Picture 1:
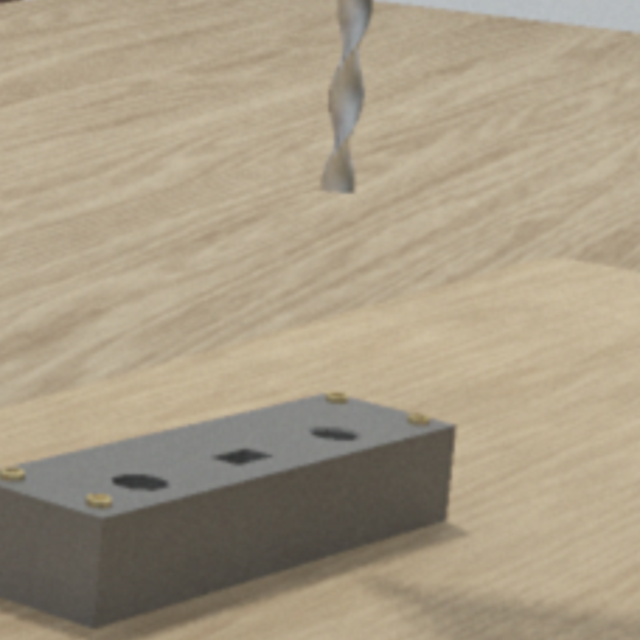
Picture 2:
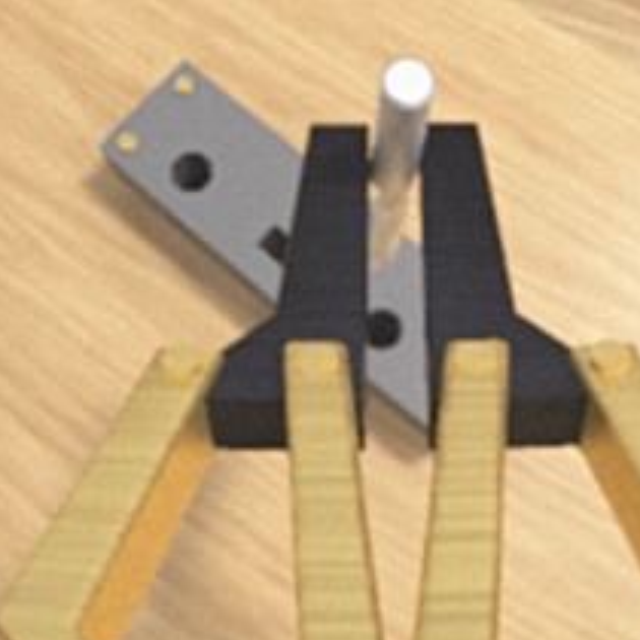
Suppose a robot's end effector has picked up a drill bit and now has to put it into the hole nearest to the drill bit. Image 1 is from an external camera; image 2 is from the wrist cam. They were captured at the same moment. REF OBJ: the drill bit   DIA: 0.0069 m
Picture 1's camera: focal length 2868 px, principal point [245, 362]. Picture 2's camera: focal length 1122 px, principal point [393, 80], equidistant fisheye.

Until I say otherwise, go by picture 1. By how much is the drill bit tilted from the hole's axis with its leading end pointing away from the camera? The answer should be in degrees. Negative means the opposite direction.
-4
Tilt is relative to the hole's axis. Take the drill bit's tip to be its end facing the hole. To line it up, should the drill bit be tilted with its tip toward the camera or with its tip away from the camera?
Tilt it 4° with its tip away from the camera.
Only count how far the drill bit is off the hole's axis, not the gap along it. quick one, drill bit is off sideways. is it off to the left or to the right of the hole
to the left
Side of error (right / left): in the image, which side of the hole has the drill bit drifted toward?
Left
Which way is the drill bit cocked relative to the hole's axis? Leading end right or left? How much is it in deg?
0 degrees
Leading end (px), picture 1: [337, 191]
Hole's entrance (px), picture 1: [335, 433]
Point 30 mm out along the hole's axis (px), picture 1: [349, 280]
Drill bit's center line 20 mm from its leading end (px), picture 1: [347, 85]
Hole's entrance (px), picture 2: [381, 329]
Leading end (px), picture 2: [378, 252]
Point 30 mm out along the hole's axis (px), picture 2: [378, 295]
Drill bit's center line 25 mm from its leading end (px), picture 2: [386, 209]
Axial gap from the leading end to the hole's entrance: 46.7 mm
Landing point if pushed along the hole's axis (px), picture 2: [382, 311]
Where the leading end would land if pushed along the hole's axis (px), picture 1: [314, 431]
